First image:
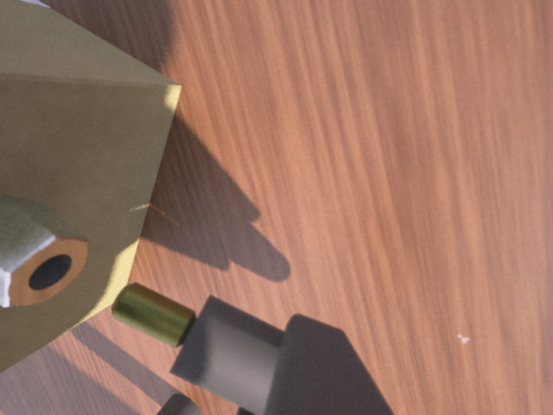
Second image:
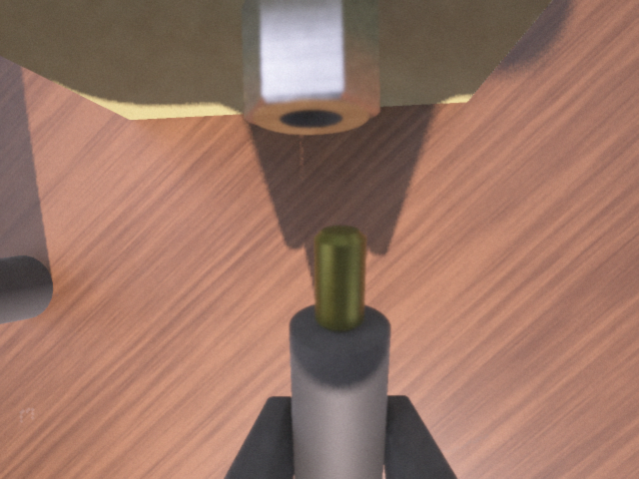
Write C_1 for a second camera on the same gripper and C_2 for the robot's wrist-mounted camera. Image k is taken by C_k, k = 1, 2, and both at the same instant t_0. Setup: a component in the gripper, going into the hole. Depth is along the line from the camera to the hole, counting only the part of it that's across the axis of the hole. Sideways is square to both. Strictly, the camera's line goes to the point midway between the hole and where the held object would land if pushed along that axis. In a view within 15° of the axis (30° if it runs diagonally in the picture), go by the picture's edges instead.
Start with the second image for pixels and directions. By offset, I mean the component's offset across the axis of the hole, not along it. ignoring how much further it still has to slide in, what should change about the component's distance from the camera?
make it closer
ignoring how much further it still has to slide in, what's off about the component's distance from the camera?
it's too far
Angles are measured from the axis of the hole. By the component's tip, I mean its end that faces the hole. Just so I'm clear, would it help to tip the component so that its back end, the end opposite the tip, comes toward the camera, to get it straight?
Yes
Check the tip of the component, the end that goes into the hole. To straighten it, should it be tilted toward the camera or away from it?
Away from it
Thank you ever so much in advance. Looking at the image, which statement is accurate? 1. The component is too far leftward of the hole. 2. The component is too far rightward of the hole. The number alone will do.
2
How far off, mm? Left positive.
-3 mm
